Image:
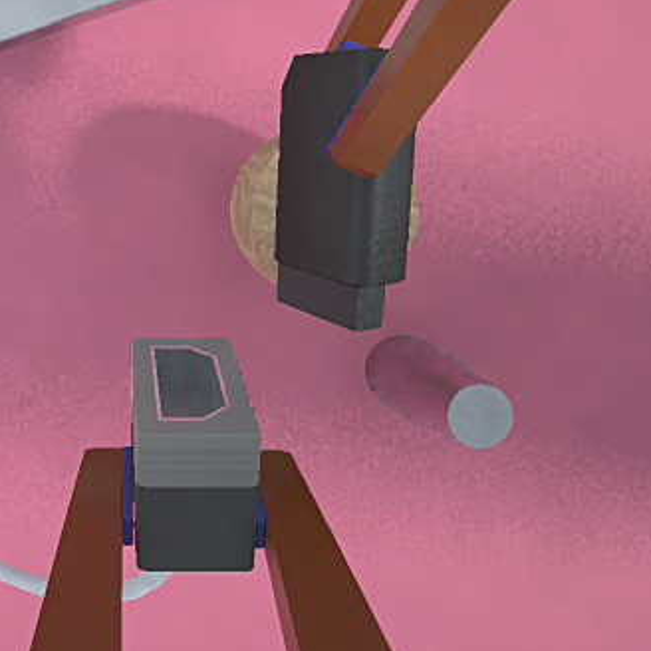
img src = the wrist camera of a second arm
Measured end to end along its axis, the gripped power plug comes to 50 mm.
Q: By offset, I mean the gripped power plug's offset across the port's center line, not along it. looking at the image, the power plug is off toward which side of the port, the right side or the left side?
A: the right side
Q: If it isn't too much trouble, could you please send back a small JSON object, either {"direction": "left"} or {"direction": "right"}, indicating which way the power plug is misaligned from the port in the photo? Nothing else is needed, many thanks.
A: {"direction": "right"}
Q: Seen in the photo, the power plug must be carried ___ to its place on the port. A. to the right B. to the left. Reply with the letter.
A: B
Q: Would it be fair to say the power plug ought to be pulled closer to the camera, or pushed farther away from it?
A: pulled
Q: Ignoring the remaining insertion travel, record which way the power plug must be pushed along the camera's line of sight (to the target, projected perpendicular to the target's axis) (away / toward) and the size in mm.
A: Toward, 24 mm
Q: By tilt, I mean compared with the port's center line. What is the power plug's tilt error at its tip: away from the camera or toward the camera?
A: The tip is off by 9° toward the camera.
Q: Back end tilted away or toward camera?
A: away
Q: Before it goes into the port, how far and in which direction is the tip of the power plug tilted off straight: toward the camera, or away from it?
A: 9° toward the camera
